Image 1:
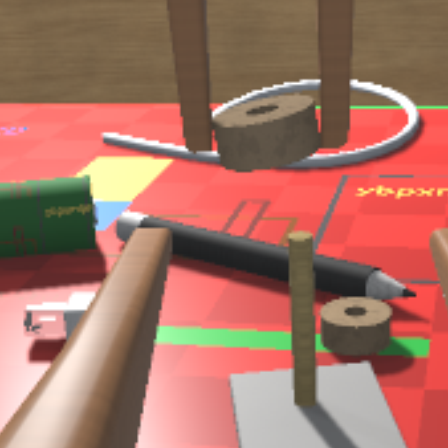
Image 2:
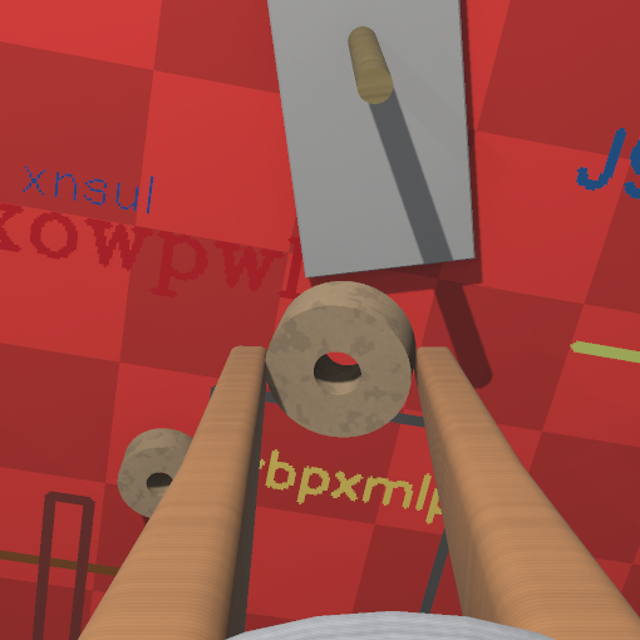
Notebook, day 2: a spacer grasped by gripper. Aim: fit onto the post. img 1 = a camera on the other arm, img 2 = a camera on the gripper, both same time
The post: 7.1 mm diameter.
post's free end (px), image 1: (299, 235)
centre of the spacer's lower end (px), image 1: (271, 154)
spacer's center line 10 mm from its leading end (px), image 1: (263, 114)
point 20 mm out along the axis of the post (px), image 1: (297, 168)
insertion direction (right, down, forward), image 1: [0.04, 0.95, 0.32]
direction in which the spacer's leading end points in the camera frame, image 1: [0.20, 0.93, 0.31]
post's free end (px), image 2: (375, 85)
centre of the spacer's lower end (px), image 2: (346, 345)
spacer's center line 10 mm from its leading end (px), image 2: (338, 370)
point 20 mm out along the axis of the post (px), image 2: (381, 108)
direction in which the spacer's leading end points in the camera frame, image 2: [0.16, -0.42, 0.89]
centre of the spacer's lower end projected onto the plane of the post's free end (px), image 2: (340, 272)
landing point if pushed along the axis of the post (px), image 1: (277, 289)
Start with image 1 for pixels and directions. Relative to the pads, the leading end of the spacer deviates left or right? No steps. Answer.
right
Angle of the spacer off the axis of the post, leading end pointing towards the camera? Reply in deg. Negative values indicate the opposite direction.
0
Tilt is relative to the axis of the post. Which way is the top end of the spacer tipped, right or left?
It's tipped left.
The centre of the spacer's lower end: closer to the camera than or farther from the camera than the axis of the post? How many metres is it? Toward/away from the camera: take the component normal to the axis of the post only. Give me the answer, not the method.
closer, 0.0388 m
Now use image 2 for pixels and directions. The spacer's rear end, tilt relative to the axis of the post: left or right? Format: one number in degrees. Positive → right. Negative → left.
-9
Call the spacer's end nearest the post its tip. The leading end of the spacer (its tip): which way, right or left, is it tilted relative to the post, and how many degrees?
Right, 9°
